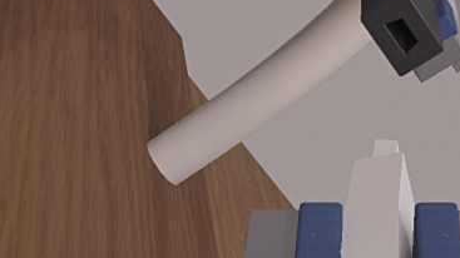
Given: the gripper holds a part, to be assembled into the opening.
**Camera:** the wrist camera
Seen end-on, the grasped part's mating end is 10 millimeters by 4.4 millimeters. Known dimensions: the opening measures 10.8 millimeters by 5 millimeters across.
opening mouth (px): (402, 35)
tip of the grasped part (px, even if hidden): (390, 158)
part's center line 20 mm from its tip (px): (386, 193)
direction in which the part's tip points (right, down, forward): [0.05, -0.36, 0.93]
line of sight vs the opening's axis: 21 degrees
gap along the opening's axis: 64.8 mm
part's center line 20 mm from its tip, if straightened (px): (392, 205)
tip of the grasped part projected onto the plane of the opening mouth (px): (385, 47)
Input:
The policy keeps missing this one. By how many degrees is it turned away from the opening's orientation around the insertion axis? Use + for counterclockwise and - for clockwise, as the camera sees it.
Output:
-21°
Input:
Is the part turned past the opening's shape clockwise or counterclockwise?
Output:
clockwise
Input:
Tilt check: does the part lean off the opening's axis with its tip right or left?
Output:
right
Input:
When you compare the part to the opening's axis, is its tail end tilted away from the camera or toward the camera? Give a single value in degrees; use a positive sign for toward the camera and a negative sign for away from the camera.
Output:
+8
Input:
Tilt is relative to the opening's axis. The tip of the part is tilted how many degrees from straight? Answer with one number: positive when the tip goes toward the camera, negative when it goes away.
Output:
-8°
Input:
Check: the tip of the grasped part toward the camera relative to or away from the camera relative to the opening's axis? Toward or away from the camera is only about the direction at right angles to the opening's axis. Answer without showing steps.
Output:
away
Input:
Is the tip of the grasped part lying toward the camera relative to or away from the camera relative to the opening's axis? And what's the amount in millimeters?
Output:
3.2 mm away
